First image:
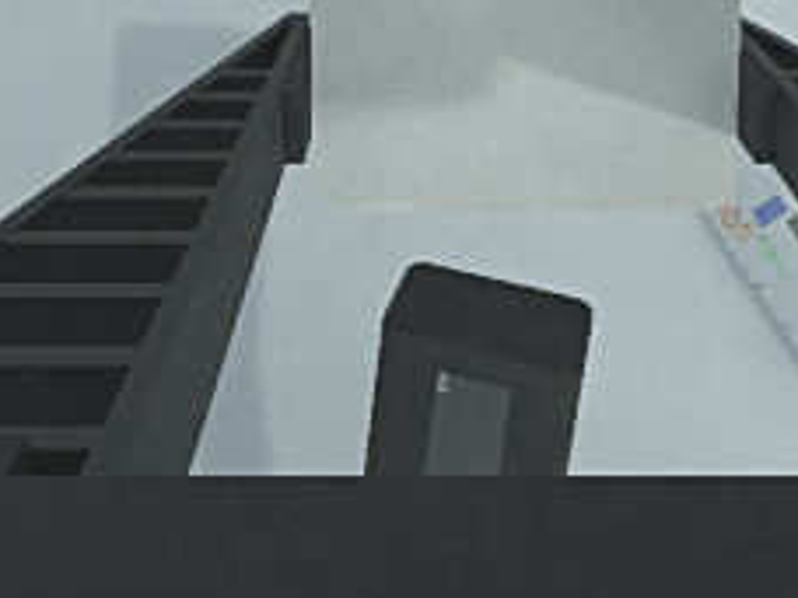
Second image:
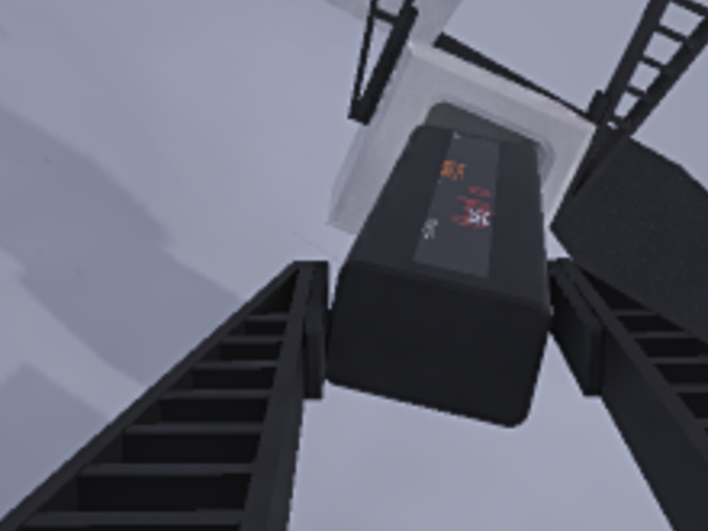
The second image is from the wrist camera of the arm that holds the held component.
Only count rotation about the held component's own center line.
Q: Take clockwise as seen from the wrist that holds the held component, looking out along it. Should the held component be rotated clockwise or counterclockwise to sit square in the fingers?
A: counterclockwise
